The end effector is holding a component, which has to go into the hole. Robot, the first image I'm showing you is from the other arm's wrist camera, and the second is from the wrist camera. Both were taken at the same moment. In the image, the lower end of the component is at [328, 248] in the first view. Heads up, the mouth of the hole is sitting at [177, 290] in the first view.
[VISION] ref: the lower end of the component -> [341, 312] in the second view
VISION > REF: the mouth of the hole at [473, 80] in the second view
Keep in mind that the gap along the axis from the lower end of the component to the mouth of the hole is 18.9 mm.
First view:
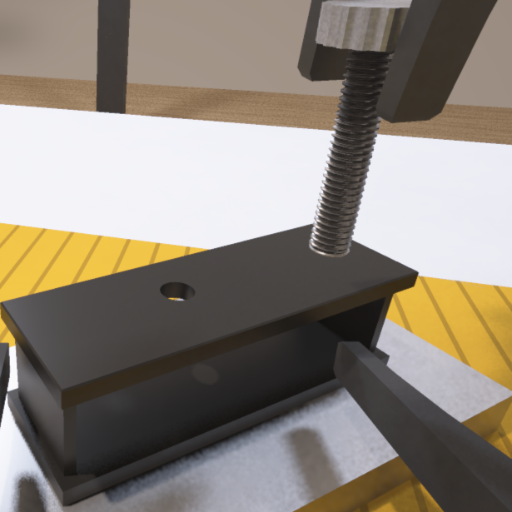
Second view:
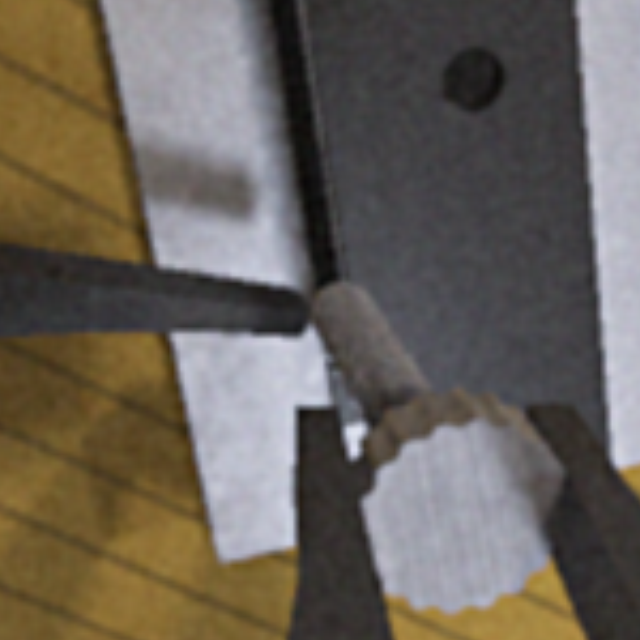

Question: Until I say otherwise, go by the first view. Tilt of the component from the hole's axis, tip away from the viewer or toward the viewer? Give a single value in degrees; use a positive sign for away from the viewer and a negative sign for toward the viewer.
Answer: 1
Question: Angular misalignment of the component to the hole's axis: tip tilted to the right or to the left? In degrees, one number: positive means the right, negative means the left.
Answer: 1
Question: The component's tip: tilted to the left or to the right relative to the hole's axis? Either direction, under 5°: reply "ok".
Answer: ok
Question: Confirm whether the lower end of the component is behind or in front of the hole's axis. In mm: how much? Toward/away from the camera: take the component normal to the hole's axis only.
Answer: in front, 4 mm
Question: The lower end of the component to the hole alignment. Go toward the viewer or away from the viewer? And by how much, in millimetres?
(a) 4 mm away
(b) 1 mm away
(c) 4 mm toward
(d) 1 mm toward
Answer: a
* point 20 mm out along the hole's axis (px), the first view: [185, 216]
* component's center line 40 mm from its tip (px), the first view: [374, 43]
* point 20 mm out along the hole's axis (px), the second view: [529, 125]
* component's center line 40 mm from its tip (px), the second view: [443, 482]
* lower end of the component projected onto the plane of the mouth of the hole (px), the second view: [307, 253]
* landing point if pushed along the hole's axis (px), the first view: [309, 323]
